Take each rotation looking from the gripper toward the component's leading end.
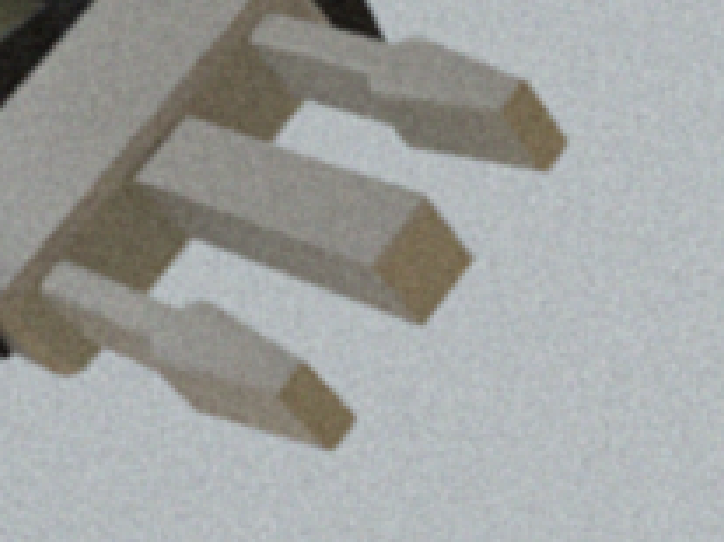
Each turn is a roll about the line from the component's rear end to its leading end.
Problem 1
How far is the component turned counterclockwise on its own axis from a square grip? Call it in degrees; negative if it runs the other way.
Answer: -12
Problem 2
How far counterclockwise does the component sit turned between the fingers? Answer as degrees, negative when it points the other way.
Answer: -12
